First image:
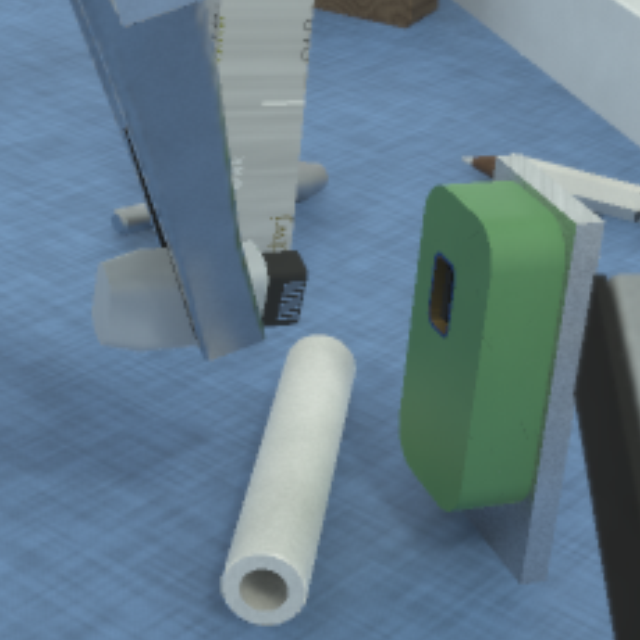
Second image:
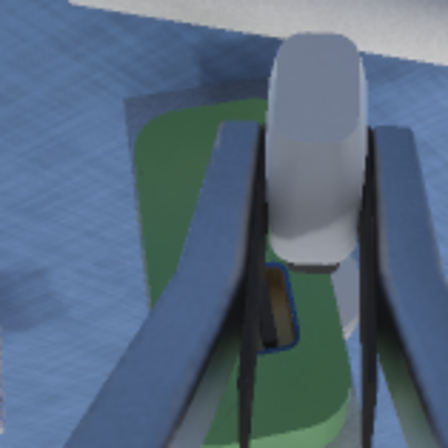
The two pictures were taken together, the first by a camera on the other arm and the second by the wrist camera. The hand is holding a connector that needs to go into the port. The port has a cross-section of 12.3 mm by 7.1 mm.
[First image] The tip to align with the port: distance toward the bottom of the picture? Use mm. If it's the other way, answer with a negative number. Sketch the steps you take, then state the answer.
Tip at (296, 287), port at (441, 294)
Gap along the axis ≈ 23.4 mm
Pushed straight in, it lands at (425, 276)
Its miss has a component of 19.6 px toward the top of the picture
Scale that way ≈ 5.92 px/mm
Offset = 19.6 / 5.92 = 3.3 mm
=> 3.3
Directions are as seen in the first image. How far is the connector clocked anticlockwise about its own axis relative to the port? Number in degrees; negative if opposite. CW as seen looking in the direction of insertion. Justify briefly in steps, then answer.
Across its tip, its midline runs from (291, 315) to (302, 258)
Matched to the port, that would run from (294, 319) to (299, 254)
So it's rolled about 13° clockwise
=> -13
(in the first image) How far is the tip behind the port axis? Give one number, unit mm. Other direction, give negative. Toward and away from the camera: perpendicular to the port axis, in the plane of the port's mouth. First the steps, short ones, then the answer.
The first image: tip at (296, 287), port at (441, 294)
The second image: tip at (314, 230), port at (265, 307)
Let g be the gap along the axis, d the offset away from the first image's camera, and s the offset downward in the first image
s ≈ -3.3 mm
In the first image it looks 23.8 mm out along the axis: 0.91 g + 0.42 d = 23.8
In the second image it looks 6.8 mm across the axis (right is positive): 0.83 d - 0.55 s = 6.8
Solving: g = 23.4 mm, d = 6.0 mm
=> 6.0
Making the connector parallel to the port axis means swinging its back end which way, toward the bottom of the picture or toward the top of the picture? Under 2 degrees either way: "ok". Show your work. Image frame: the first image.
Tip at (296, 287)
30 mm back along its center line: (121, 302)
If it were straight, that would be at (121, 301)
The difference has a component of 0.9 px toward the bottom of the picture
At about 6.28 px/mm, that's 0.9 / 6.28 = 0.1 mm
Its back end leans asin(0.1 / 30) = 0° that way
=> ok
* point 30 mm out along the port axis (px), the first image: (273, 309)
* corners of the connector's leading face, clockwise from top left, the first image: (296, 246), (309, 271), (297, 327), (284, 302)
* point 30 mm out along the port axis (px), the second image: (259, 214)
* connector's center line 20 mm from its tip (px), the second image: (315, 151)
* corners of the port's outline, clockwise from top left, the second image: (234, 273), (282, 264), (297, 343), (247, 353)
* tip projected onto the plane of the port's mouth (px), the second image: (311, 300)
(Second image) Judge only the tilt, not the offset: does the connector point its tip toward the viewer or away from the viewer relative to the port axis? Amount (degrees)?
0 degrees
